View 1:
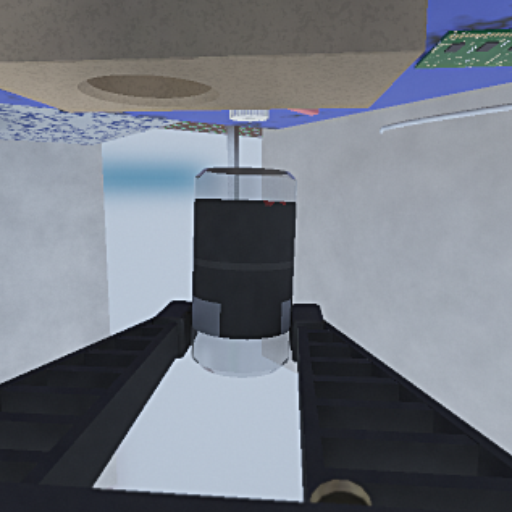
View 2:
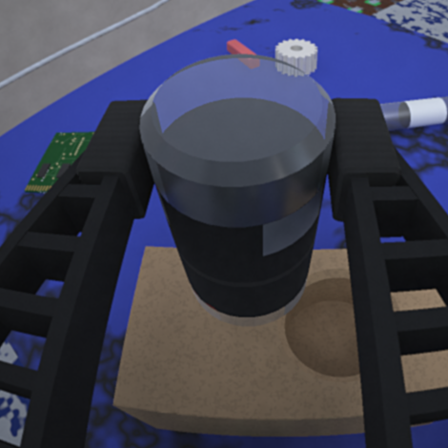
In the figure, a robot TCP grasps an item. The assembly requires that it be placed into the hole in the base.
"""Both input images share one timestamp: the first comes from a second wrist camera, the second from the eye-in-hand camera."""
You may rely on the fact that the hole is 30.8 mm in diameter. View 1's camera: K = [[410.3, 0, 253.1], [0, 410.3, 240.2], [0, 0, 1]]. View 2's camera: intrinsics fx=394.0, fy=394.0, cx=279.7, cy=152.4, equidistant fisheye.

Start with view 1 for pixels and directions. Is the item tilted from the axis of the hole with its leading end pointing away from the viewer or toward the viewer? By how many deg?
away, 3°
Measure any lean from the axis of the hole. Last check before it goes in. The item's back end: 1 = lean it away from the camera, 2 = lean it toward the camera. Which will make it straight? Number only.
1
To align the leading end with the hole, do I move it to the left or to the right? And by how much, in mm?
left, 24.3 mm
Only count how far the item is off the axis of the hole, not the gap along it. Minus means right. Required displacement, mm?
24.3 mm
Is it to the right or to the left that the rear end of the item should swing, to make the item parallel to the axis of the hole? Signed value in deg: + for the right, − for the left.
2
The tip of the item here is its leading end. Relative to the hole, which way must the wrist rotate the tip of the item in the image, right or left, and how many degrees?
Left, 2 degrees
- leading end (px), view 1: x=246, y=171
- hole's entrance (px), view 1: x=151, y=93
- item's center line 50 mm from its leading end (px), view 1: x=240, y=354
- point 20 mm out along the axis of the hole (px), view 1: x=153, y=172
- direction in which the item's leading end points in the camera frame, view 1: [0.03, -1.00, -0.08]
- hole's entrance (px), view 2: x=341, y=322
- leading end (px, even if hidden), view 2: x=248, y=275
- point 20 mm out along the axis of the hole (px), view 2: x=352, y=288
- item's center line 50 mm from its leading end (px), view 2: x=236, y=108
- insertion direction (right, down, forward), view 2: [0.00, 0.74, 0.68]
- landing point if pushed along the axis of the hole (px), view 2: x=253, y=309
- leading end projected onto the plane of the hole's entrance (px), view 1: x=246, y=95
